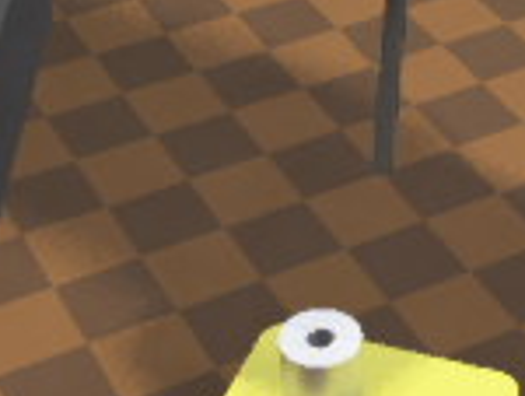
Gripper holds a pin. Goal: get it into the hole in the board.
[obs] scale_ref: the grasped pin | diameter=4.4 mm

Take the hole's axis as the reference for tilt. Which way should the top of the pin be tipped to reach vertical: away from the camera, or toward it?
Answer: toward

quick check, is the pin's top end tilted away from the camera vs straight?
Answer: yes

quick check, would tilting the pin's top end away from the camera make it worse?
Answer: yes

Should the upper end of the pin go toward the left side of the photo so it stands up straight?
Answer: Yes

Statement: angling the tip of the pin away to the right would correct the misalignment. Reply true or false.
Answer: true

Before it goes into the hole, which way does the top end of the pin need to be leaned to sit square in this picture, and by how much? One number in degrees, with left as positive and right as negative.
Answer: 5°

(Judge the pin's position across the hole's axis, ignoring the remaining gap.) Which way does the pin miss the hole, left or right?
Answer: right

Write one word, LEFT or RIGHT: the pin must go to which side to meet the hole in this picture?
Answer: LEFT

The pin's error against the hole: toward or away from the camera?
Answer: Away
